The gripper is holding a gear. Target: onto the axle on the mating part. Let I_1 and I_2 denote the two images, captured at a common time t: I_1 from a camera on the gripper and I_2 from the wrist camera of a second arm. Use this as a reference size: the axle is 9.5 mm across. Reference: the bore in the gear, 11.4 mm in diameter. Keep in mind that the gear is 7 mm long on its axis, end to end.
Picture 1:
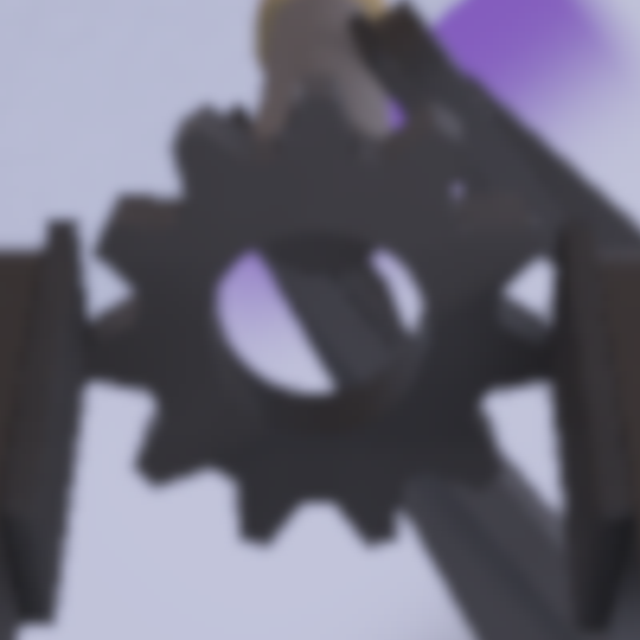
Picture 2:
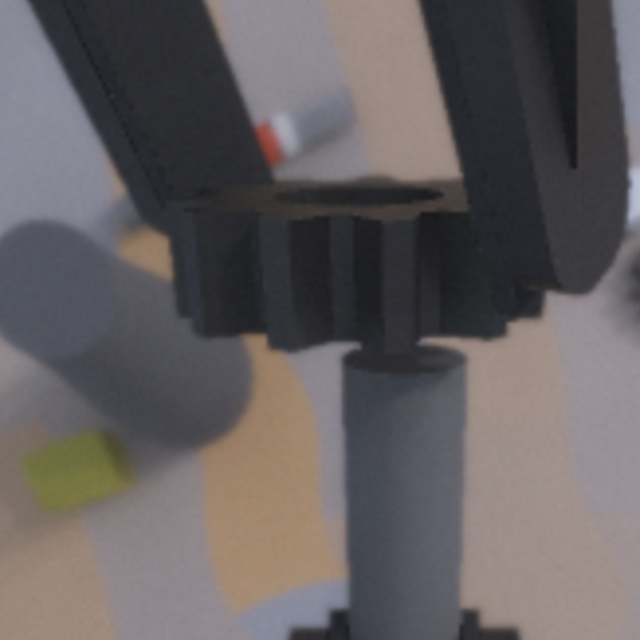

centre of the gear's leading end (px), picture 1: [319, 296]
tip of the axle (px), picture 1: [322, 197]
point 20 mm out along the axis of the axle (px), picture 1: [322, 293]
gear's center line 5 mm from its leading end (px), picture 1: [318, 322]
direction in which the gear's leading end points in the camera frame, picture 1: [0.01, -0.33, 0.94]
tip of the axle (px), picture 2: [404, 357]
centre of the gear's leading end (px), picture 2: [361, 310]
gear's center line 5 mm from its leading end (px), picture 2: [359, 233]
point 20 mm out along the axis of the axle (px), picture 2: [404, 46]
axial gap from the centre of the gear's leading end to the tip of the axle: 4 mm
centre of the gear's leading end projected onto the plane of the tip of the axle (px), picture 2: [362, 370]
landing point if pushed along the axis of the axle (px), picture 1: [319, 276]
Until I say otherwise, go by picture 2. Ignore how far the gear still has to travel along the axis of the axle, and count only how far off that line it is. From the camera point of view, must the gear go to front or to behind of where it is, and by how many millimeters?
To behind, 4 mm
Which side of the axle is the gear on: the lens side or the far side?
the lens side
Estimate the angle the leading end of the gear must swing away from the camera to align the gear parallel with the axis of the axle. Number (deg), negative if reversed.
0
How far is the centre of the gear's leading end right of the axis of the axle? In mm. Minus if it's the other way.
-3
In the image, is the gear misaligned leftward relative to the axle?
Yes
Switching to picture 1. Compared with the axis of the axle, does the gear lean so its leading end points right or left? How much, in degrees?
1° right
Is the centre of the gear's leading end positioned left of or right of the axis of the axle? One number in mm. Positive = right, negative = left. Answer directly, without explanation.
0
